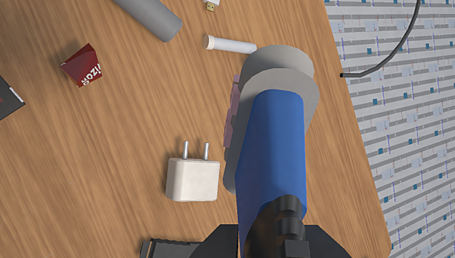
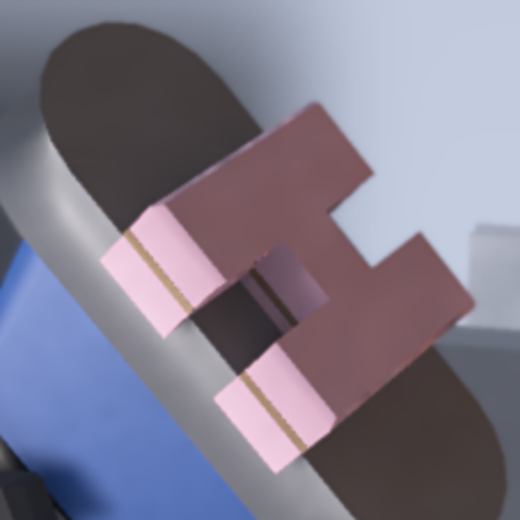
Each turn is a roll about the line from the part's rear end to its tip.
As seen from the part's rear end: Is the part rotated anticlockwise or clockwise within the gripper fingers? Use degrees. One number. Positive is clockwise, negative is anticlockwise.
11
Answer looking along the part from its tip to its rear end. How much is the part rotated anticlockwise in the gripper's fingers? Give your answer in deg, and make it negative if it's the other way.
11
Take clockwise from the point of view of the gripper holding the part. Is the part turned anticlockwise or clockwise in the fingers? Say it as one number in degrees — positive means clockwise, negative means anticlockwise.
11
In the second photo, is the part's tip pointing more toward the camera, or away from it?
Toward
